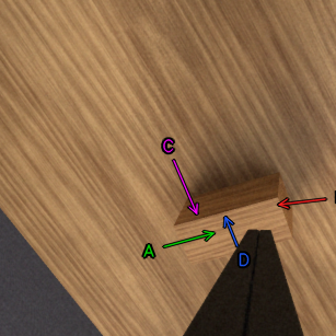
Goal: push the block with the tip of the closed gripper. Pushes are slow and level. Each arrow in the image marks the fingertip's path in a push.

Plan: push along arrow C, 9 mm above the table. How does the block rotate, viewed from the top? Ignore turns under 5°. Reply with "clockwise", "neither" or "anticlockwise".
anticlockwise

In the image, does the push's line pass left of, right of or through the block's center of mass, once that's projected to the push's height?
Left of it

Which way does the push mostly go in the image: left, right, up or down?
down
